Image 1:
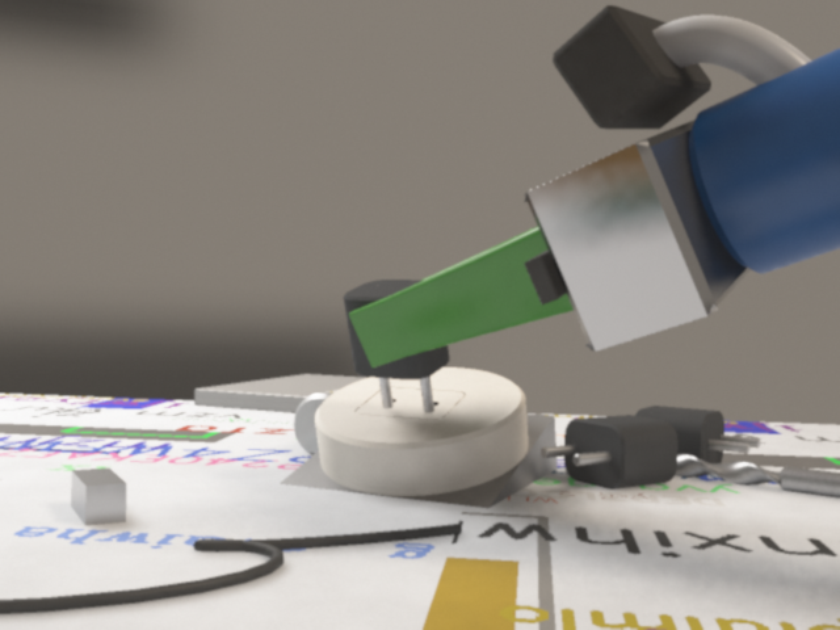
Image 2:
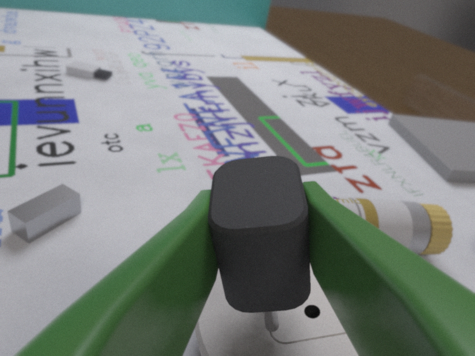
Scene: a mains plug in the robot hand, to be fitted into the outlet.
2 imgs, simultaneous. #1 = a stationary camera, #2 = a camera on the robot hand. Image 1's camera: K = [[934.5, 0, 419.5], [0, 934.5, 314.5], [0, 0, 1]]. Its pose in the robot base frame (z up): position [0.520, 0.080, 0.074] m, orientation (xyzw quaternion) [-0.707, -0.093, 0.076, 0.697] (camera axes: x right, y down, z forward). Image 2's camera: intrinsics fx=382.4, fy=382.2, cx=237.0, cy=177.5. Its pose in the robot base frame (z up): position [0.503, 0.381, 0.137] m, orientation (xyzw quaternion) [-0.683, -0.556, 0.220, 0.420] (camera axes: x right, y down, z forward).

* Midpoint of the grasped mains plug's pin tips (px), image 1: (408,409)
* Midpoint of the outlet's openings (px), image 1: (410,402)
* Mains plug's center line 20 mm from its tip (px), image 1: (401,361)
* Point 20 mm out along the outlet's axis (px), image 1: (406,356)
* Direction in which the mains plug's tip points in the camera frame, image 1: [0.13, 0.95, 0.27]
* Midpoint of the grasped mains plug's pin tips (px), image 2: (270,302)
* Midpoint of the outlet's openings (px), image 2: (305,289)
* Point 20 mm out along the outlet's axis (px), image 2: (304,250)
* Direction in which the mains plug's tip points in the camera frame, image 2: [0.13, 0.82, 0.55]
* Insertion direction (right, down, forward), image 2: [0.11, 0.81, 0.58]
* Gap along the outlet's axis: 0.003 m
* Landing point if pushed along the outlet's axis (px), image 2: (271,307)
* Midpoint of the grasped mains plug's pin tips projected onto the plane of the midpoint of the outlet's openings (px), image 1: (409,415)
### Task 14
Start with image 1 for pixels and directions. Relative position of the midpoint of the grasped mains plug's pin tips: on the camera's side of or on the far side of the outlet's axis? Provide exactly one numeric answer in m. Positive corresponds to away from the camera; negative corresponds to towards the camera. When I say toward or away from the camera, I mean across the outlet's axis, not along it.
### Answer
-0.014
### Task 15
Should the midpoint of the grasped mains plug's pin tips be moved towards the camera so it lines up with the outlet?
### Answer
No
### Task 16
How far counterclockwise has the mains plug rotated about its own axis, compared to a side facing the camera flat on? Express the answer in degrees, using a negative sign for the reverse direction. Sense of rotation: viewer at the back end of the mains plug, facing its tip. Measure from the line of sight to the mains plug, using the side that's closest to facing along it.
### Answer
-34.4
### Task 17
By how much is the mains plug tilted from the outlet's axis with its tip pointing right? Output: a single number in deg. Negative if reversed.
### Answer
2.3
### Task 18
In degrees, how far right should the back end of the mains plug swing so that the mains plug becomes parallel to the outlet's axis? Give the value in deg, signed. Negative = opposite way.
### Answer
2.3
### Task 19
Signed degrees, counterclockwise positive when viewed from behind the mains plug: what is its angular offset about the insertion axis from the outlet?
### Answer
-7.4
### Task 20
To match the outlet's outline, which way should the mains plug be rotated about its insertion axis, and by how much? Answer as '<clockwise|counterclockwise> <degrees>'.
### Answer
counterclockwise 7.4
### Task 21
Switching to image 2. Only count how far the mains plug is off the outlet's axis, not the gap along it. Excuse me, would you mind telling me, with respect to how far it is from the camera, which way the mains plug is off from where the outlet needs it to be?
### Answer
Too near the camera
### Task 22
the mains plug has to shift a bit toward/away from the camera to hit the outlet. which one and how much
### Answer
away, 8 mm
